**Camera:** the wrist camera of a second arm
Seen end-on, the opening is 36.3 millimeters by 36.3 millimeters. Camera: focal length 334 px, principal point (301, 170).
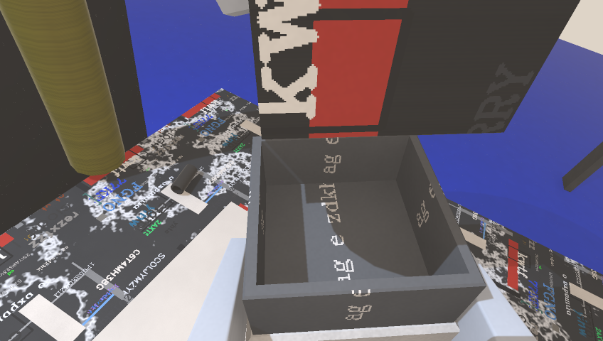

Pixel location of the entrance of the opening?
(347, 195)
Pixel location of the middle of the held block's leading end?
(361, 74)
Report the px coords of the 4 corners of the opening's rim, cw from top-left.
(261, 141), (409, 135), (469, 273), (256, 285)
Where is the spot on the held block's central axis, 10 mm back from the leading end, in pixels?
(372, 7)
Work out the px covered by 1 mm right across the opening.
4.9
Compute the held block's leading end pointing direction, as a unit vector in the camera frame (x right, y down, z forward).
[-0.01, 0.69, 0.72]
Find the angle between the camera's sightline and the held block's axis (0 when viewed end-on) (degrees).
60.6
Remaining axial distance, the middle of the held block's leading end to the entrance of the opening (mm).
26.1 mm
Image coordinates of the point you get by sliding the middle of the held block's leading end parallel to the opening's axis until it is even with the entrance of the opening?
(345, 185)
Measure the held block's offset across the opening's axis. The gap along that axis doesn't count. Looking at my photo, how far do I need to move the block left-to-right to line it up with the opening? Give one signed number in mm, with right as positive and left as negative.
+0.8 mm
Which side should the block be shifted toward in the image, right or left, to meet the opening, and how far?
Right, 0.8 mm
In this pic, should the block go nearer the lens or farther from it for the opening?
Nearer
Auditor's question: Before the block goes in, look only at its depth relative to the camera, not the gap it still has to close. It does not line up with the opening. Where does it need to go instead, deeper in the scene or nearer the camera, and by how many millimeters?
Nearer the camera, 2.9 mm
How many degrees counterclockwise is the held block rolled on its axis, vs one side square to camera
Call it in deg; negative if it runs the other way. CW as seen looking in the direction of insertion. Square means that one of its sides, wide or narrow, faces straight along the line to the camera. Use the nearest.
+15.2
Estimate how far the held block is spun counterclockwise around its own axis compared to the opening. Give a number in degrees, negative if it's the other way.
0.0
